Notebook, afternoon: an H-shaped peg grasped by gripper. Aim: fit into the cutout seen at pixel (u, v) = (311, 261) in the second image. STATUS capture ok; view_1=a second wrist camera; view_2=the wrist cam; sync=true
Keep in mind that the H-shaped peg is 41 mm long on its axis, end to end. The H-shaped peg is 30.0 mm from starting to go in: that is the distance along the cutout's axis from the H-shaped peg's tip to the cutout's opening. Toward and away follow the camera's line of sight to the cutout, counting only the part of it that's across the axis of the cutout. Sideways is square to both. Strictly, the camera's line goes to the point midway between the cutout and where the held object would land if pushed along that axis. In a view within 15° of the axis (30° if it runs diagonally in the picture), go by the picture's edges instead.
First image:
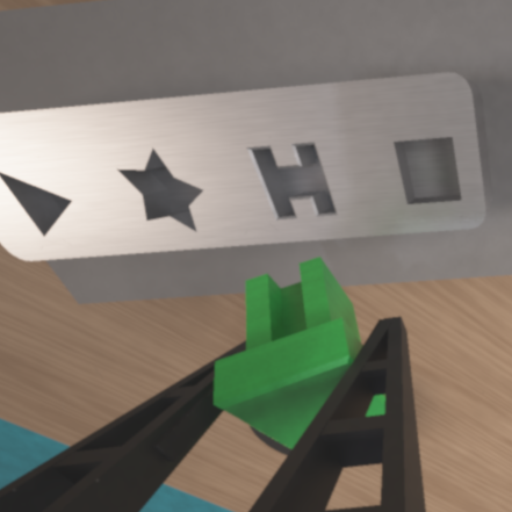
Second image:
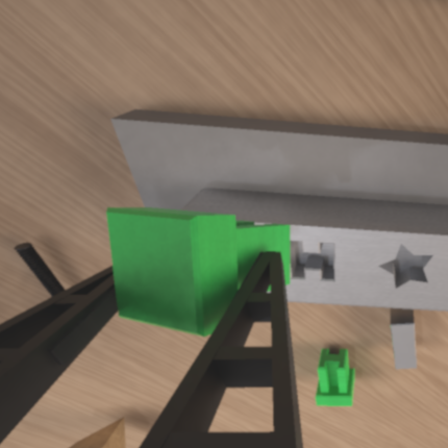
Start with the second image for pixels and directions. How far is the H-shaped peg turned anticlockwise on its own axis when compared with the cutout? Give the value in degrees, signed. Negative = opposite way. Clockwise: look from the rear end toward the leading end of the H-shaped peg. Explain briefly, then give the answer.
Across its leading end, its midline runs from (266, 225) to (267, 276)
Matched to the cutout, that would run from (268, 225) to (265, 276)
So it's rolled about 5° anticlockwise
Final answer: 5

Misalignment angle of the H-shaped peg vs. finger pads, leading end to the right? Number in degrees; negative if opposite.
19

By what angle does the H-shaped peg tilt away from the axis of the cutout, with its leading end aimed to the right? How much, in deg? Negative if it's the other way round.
28

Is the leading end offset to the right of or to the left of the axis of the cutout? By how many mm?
left, 16.8 mm

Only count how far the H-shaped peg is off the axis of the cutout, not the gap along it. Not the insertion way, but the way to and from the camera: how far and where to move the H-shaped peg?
19.7 mm farther from the camera

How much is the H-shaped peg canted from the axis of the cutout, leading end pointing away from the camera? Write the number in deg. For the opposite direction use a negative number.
15

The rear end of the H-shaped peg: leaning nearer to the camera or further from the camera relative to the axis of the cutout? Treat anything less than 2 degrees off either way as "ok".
nearer
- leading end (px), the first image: (303, 290)
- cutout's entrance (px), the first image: (294, 182)
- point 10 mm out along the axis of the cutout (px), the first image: (277, 188)
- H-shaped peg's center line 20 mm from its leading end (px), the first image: (310, 343)
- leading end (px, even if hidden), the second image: (267, 251)
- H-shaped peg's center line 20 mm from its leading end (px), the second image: (221, 259)
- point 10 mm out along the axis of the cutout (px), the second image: (307, 275)
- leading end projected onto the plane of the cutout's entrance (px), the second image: (287, 210)
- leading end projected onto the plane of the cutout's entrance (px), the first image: (344, 256)

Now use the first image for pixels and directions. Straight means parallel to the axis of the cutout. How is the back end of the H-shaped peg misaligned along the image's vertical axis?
Tilted down

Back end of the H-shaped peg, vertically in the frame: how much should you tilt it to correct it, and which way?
29°, up
